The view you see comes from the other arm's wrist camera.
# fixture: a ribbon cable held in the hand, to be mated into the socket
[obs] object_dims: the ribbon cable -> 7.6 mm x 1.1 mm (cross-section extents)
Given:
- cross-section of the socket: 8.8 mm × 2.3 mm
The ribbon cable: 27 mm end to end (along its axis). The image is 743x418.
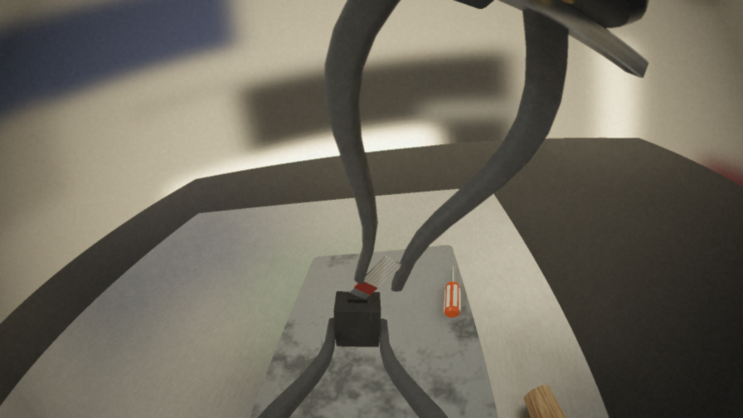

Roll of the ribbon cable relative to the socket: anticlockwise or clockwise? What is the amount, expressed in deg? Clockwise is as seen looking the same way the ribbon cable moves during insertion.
2 degrees clockwise

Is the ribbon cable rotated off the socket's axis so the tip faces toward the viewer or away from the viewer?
Away

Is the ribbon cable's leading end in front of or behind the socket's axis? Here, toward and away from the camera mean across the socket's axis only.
In front

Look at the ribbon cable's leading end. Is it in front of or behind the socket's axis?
In front

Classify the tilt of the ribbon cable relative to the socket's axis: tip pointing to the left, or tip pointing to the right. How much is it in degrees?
29 degrees left

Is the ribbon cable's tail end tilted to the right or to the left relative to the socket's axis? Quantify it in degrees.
29 degrees right
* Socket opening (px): (357, 300)
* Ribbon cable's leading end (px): (357, 294)
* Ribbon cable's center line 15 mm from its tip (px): (376, 277)
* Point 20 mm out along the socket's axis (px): (357, 263)
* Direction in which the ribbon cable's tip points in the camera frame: [-0.52, 0.65, 0.55]
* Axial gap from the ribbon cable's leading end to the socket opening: 6 mm
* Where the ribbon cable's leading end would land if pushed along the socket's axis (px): (357, 304)
